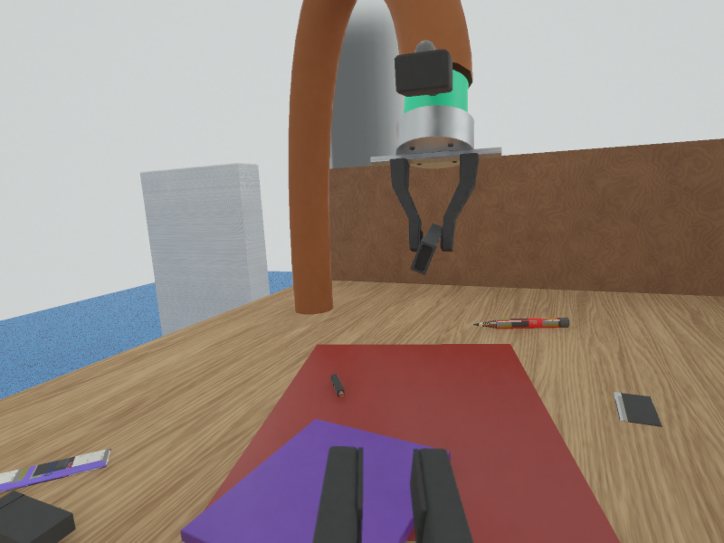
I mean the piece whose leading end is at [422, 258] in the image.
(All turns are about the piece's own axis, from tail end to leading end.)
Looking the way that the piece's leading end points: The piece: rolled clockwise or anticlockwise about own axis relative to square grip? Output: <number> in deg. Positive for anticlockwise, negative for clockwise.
+24

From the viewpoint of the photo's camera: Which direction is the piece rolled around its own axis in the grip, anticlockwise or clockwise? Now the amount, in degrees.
24 deg clockwise
